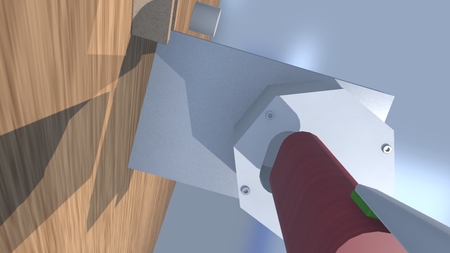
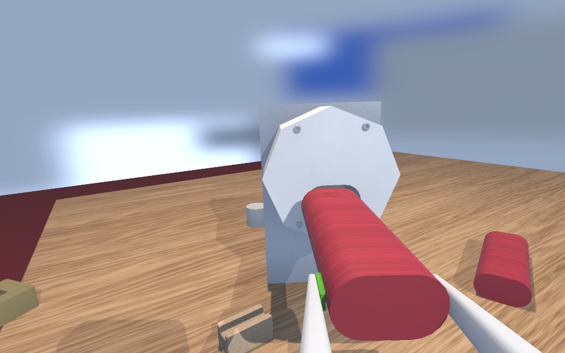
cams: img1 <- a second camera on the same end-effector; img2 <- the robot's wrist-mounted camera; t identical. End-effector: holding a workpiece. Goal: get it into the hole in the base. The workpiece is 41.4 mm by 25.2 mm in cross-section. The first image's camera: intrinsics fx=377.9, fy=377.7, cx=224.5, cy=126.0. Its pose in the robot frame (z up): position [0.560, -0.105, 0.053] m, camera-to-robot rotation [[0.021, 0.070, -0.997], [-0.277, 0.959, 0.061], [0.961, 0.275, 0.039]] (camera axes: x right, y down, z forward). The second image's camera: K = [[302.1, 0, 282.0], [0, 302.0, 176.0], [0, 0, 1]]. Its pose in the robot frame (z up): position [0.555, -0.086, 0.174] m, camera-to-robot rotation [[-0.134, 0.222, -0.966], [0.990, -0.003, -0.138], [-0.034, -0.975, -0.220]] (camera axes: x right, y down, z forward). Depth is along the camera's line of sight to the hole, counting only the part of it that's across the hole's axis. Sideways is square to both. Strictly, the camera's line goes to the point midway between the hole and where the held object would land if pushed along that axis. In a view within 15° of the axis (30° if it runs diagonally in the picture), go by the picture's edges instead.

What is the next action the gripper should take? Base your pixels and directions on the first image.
Shift the workpiece 5.8 mm left and 2.2 mm away from the camera. Then slide it straight in.
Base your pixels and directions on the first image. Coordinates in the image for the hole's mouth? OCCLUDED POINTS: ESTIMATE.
(284, 163)
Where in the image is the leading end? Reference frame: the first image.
(296, 166)
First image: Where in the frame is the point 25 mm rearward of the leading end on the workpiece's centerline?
(304, 182)
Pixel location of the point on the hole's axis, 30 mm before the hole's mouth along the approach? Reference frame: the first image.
(291, 181)
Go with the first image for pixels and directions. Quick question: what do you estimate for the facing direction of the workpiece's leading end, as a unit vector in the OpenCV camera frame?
[0.02, -0.22, 0.97]
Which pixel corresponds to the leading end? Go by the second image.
(330, 205)
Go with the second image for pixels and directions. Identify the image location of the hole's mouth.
(333, 201)
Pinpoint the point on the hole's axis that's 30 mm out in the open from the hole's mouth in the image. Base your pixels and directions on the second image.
(342, 215)
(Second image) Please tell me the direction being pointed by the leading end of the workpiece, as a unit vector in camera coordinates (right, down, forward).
[-0.03, -0.22, 0.98]
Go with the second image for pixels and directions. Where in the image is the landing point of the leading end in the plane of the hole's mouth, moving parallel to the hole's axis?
(326, 198)
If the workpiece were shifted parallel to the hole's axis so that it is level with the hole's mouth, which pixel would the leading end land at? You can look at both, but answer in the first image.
(291, 156)
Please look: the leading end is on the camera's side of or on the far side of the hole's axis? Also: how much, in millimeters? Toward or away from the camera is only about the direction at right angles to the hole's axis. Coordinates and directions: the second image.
5.2 mm to the camera's side
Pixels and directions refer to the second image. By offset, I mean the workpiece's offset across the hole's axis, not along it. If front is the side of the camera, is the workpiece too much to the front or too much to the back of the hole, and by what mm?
Too much to the front, 5.2 mm.
